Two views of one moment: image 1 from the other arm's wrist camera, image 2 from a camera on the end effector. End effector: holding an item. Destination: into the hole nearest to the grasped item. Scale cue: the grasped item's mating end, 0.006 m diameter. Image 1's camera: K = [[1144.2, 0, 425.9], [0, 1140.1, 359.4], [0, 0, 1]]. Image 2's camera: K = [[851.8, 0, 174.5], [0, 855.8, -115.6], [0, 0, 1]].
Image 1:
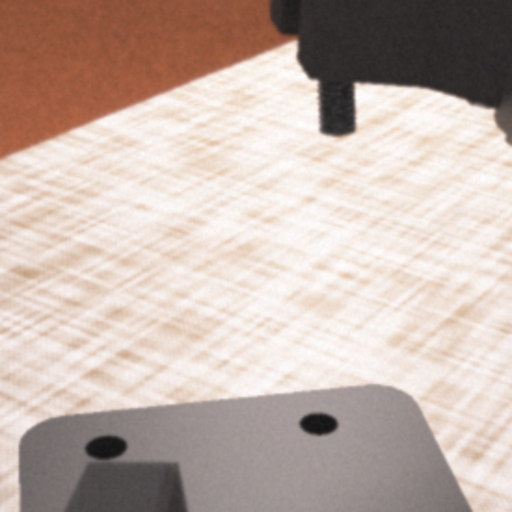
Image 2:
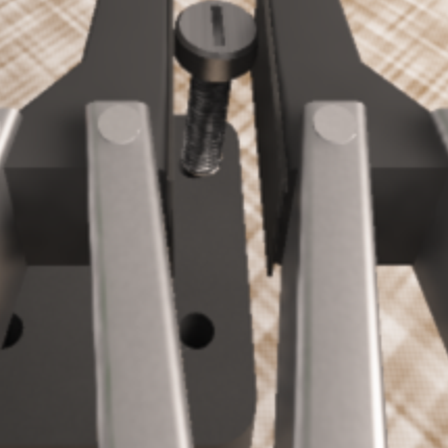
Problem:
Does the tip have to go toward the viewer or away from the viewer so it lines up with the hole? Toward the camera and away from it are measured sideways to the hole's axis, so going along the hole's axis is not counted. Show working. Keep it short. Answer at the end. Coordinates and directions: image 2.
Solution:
Image 2: tip at [201, 160], hole at [196, 330]
Image 1: tip at [337, 131], hole at [318, 423]
Let g be the gap along the axis, d the offset away from image 2's camera, and s the offset to the right in image 2
s ≈ -0.1 mm
In image 2 it looks 22.5 mm out along the axis: 0.43 g + 0.9 d = 22.5
In image 1 it looks 44.4 mm out along the axis: 0.81 g - 0.11 d + 0.58 s = 44.4
Solving: g = 54.7 mm, d = -1.1 mm
Answer: Away
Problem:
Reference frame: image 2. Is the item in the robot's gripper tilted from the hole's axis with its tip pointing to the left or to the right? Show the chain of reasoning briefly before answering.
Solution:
Tip at [201, 160]
20 mm back along its center line: [213, 63]
If it were straight, that would be at [203, 70]
The difference has a component of 9.0 px to the right
At about 7.35 px/mm, that's 9.0 / 7.35 = 1.2 mm
Its upper end leans asin(1.2 / 20) = 3° that way, so its tip points to the left
Answer: Left
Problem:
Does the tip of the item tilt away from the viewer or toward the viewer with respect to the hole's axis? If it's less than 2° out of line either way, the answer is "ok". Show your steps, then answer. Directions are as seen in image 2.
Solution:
Tip at [201, 160]
20 mm back along its center line: [213, 63]
If it were straight, that would be at [203, 70]
The difference has a component of 7.7 px away from the viewer
At about 5.68 px/mm, that's 7.7 / 5.68 = 1.4 mm
Its upper end leans asin(1.4 / 20) = 4° that way, so its tip points toward the viewer
Answer: Toward
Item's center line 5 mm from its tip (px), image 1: [336, 98]
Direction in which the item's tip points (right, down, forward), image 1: [0.00, 0.87, 0.50]
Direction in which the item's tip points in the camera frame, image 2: [-0.06, 0.84, 0.55]
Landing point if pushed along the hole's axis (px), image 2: [195, 337]
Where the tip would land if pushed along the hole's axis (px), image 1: [325, 423]
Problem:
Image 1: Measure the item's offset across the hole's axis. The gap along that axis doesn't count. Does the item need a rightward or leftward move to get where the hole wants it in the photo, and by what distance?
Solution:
Leftward, 1.2 mm
